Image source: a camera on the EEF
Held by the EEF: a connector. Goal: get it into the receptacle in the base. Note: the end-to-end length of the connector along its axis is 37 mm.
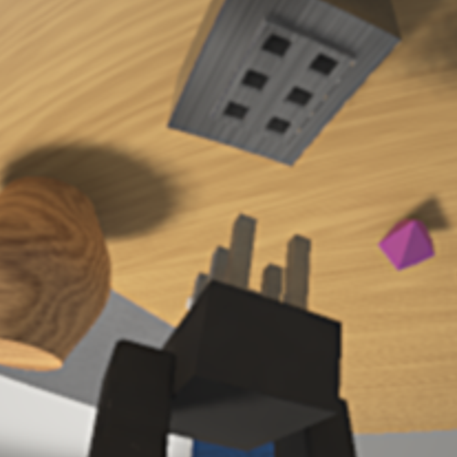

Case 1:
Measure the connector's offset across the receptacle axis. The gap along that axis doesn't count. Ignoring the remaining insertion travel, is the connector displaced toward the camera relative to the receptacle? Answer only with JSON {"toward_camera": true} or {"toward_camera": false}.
{"toward_camera": false}
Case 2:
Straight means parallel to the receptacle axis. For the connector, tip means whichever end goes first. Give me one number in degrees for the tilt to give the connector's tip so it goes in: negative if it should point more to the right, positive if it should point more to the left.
+2.5°
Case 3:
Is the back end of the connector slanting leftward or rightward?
It slants leftward.
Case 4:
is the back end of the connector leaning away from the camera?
no
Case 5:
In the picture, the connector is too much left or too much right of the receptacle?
Too much left
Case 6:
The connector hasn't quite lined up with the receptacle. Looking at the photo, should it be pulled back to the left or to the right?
It should be pulled back to the right.
